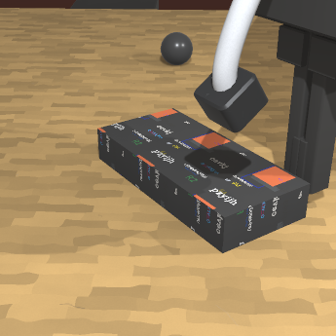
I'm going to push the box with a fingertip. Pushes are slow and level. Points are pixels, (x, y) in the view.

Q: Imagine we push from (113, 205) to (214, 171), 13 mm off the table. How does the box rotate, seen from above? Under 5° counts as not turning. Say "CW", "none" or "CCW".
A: CCW
